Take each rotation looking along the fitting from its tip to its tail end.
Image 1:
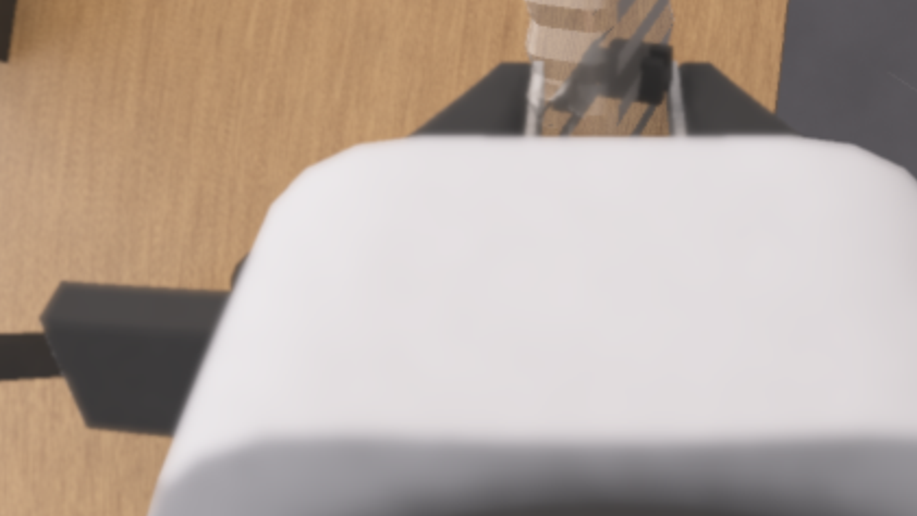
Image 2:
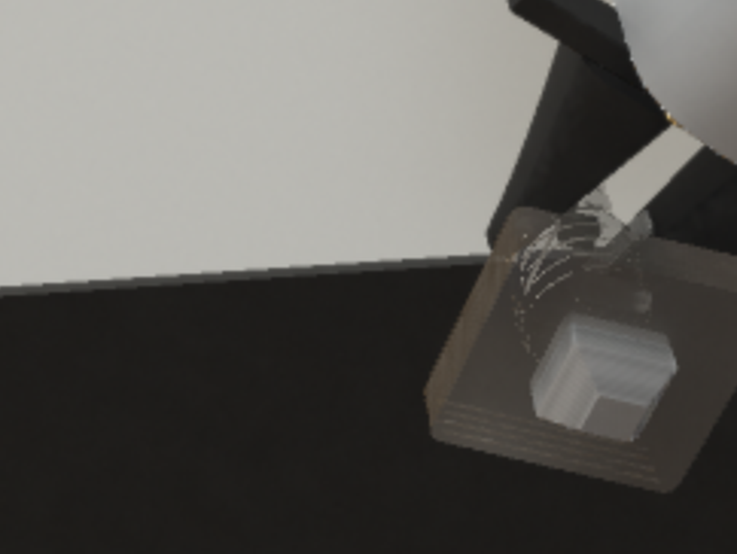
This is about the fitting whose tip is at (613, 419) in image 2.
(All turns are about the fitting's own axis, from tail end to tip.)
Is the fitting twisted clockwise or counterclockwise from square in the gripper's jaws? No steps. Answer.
Counterclockwise
